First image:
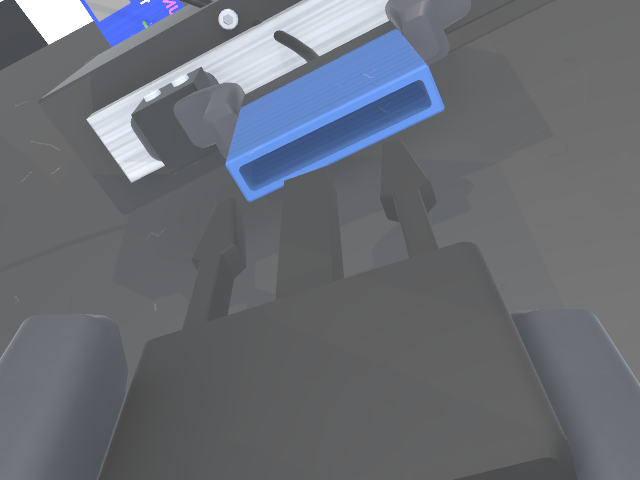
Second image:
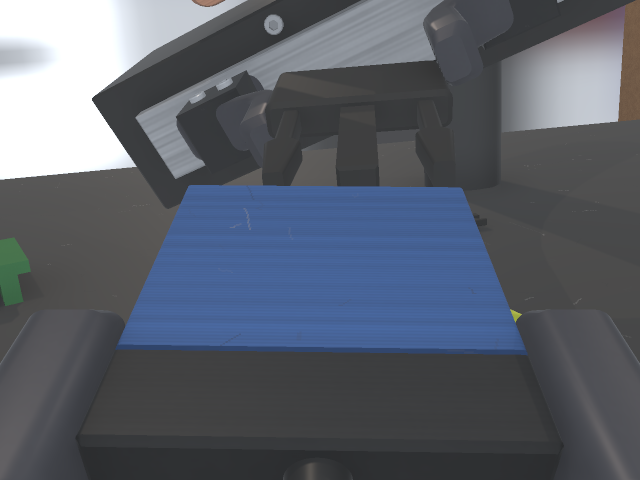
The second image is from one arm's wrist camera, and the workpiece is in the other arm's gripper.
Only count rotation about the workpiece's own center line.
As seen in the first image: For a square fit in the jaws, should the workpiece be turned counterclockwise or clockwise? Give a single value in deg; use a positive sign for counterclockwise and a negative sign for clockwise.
-21

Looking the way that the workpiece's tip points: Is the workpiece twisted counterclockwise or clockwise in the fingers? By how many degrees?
21° counterclockwise

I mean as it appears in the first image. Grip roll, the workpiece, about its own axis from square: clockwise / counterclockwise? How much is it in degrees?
21° counterclockwise

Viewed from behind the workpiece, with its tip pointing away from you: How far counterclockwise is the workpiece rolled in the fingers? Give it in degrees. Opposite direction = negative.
21
